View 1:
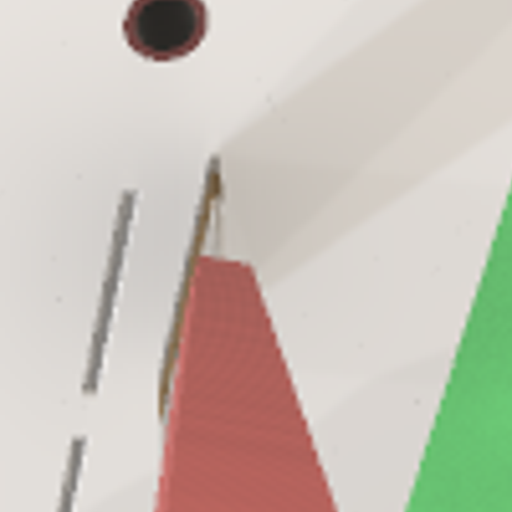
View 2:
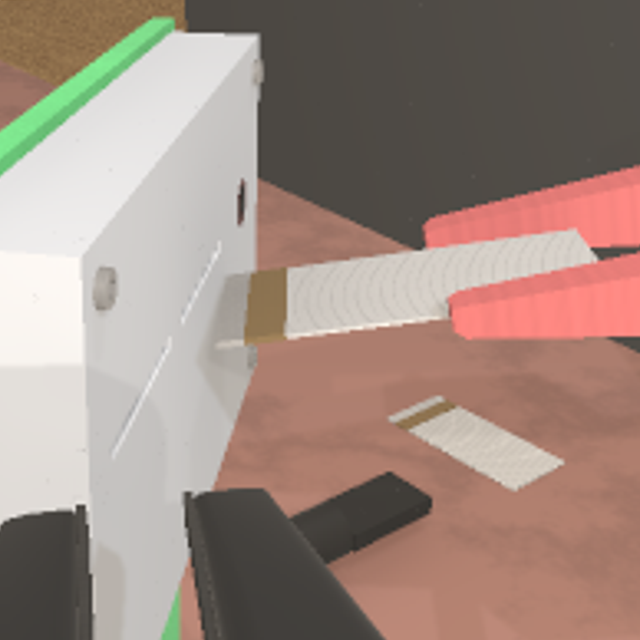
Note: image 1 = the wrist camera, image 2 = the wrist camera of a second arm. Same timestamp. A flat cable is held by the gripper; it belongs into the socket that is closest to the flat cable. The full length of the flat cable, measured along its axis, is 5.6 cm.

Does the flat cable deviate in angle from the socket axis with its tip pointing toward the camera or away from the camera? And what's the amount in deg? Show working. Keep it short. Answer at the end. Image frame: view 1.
If it were straight, the flat cable would be seen about 38° from end-on
It's seen about 28° from end-on
Its back end leans 38 - 28 = 10° toward the camera, so its tip points away from the camera
Answer: Away, 10 degrees
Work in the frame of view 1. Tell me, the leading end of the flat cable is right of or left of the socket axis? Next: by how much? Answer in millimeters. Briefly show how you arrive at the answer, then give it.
Tip at [188, 267], socket at [110, 296]
Gap along the axis ≈ 1.9 mm
Pushed straight in, it lands at [185, 257]
Its miss has a component of 82.8 px right
Scale that way ≈ 9.31 px/mm
Offset = 82.8 / 9.31 = 8.9 mm
Answer: Right, 8.9 mm
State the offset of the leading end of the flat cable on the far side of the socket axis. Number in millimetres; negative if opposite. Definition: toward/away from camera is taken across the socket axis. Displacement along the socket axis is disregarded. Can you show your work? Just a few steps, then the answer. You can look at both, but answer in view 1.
View 1: tip at [188, 267], socket at [110, 296]
View 2: tip at [221, 309], socket at [201, 279]
Let g be the gap along the axis, d the offset away from view 1's camera, and s the offset to the right in view 1
s ≈ 8.9 mm
In view 1 it looks -1.3 mm out along the axis: 0.62 g + 0.78 d - 0.03 s = -1.3
In view 2 it looks 3.4 mm out along the axis: 0.98 g - 0.13 d + 0.13 s = 3.4
Solving: g = 1.9 mm, d = -2.8 mm
Answer: -2.8
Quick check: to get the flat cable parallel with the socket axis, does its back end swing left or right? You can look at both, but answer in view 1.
Right
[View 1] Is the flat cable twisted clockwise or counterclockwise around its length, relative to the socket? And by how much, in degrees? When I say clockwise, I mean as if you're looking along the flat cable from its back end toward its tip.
Clockwise, 2 degrees
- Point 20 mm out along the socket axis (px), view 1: [136, 419]
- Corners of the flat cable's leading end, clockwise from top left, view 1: [209, 156], [219, 157], [168, 374], [158, 372]
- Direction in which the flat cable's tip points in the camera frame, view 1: [0.00, -0.42, 0.91]
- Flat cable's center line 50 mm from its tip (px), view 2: [556, 265]
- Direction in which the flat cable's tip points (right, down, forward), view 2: [-0.98, 0.14, 0.12]
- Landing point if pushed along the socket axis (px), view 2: [209, 308]
